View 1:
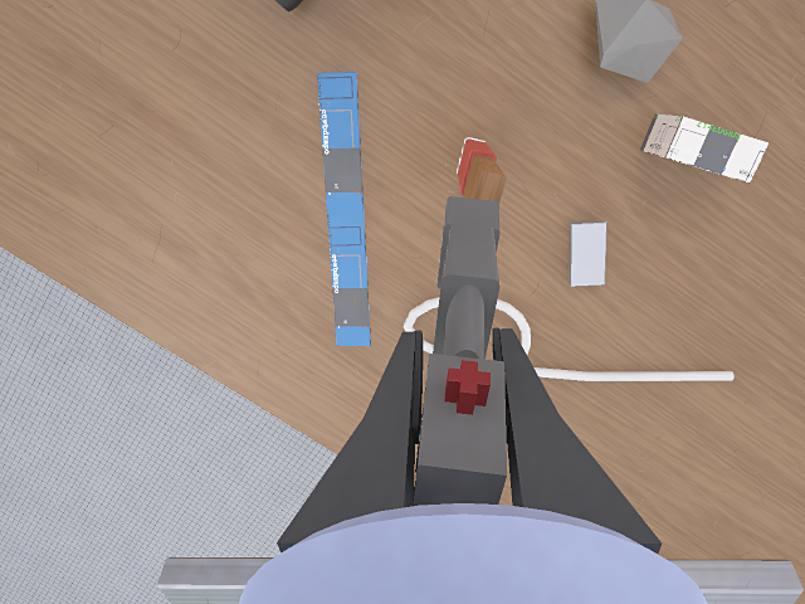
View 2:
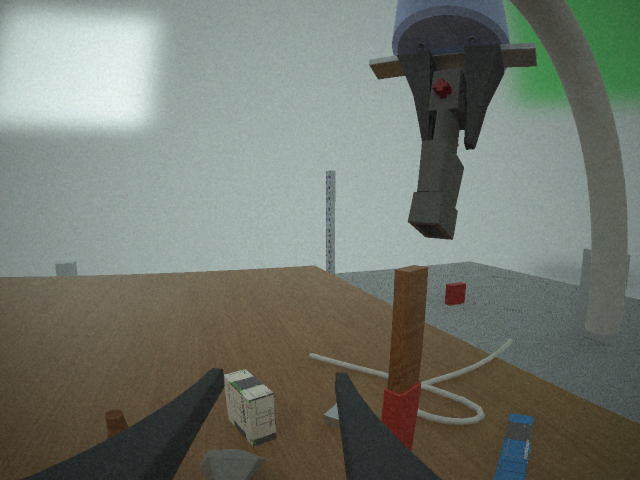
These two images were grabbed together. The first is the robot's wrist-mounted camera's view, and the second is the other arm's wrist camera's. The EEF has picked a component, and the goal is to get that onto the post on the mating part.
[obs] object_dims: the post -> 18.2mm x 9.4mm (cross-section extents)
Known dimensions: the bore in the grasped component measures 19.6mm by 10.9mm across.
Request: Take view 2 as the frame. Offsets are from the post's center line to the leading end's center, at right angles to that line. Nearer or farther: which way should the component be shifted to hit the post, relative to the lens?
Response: Nearer
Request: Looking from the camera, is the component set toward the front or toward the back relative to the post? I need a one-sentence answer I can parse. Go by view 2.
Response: It is set toward the back.
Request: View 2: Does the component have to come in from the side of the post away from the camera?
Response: Yes
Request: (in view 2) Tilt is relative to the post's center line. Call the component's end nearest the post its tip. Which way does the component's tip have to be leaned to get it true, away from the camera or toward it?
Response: Away
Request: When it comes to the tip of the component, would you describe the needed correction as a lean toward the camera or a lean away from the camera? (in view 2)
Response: Away
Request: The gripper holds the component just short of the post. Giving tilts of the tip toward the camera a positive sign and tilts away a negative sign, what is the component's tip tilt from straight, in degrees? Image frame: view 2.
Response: +21°
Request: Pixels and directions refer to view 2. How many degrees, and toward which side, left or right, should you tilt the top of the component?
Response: 10 degrees, left
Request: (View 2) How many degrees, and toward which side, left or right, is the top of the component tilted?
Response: 10 degrees, right
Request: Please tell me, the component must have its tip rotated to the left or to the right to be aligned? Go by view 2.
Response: To the right.
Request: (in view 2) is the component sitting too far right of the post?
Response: yes
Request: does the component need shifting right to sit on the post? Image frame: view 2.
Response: no
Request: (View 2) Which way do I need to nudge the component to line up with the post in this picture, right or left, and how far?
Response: Left, 9 mm
